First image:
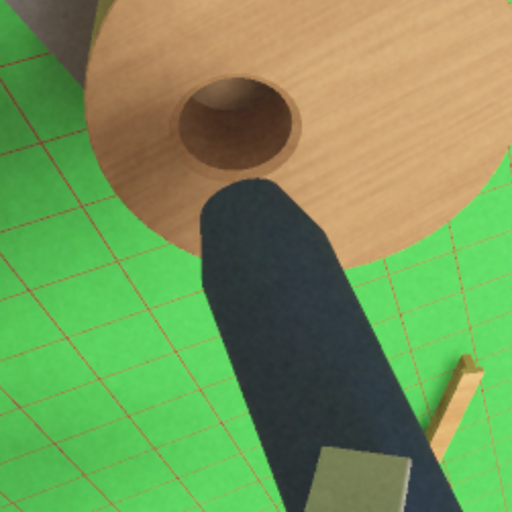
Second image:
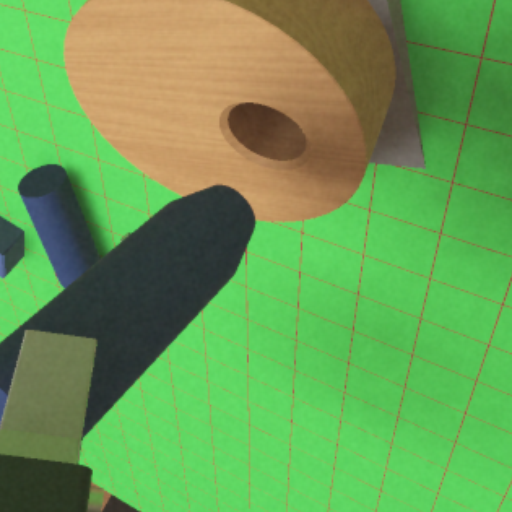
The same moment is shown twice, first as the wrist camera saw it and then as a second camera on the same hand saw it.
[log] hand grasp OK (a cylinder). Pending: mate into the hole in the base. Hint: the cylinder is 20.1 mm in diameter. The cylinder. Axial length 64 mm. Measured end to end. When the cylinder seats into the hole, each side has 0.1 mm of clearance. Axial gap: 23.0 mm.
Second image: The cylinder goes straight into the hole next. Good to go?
Not yet. Swing the cylinder's back end 15° right and 14° away from the camera, pivoting on its tip. Shift the cylinder 0.08 cm away from the camera. Then push it straight in.
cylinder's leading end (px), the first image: [242, 206]
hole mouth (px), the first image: [237, 130]
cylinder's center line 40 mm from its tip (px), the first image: [333, 417]
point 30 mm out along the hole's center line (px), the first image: [248, 228]
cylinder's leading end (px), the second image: [229, 211]
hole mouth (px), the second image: [263, 137]
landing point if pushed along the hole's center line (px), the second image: [266, 136]
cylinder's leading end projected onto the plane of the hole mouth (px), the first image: [234, 133]
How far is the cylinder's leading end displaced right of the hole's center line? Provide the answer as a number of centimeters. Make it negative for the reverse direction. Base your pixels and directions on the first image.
-0.05
